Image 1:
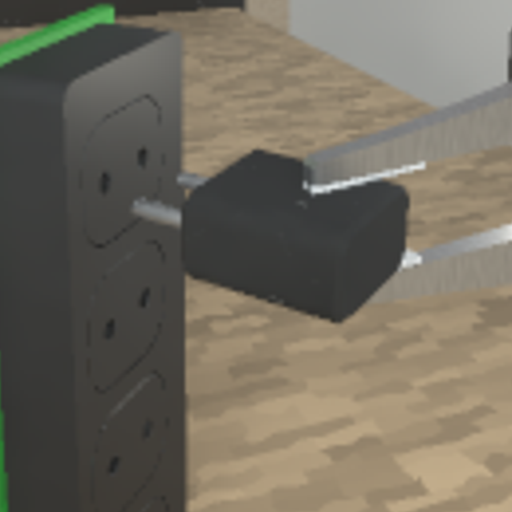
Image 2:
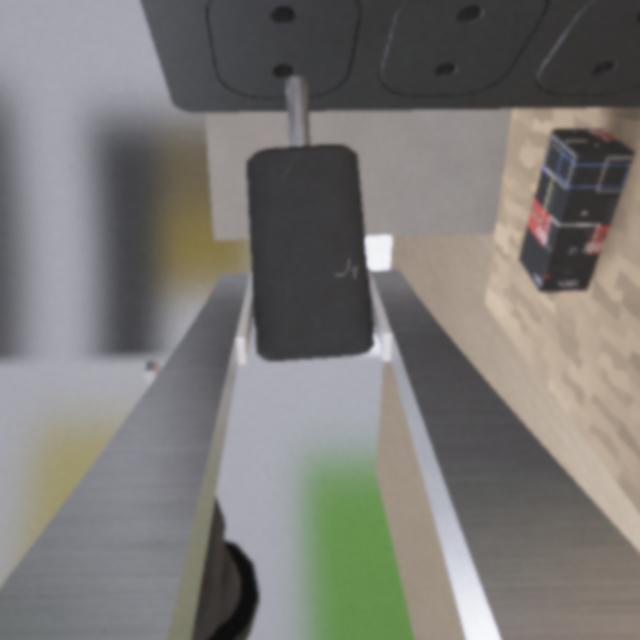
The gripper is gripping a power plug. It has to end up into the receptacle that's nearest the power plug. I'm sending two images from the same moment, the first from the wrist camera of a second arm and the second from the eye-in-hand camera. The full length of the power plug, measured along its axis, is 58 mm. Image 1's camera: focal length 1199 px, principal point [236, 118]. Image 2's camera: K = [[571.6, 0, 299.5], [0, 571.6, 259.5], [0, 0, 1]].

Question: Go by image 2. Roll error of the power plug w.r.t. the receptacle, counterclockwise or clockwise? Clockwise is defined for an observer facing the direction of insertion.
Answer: Counterclockwise
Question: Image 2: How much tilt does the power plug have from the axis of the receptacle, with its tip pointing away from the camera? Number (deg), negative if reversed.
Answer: -7
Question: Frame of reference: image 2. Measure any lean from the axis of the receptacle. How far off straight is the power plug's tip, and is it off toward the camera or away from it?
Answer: 7°, toward the camera
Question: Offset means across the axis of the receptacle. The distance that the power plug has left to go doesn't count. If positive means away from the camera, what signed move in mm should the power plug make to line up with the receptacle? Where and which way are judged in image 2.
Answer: -4.3 mm
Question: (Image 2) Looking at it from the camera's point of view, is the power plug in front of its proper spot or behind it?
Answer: behind
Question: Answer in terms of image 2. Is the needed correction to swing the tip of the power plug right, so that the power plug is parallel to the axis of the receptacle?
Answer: Yes
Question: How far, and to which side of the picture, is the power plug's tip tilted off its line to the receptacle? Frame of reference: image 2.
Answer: 2° to the left
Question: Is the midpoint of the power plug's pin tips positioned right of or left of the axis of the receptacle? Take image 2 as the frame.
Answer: Right
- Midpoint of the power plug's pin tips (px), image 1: [158, 192]
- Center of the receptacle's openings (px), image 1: [124, 170]
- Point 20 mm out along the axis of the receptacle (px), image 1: [196, 182]
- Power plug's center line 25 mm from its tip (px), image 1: [246, 217]
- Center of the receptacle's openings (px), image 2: [283, 45]
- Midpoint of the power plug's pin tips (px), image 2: [296, 100]
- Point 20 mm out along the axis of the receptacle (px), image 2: [286, 122]
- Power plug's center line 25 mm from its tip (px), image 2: [304, 205]
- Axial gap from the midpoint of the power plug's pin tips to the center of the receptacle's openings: 11.7 mm
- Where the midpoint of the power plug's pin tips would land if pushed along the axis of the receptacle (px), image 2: [294, 57]
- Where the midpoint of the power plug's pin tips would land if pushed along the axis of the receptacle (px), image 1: [116, 185]
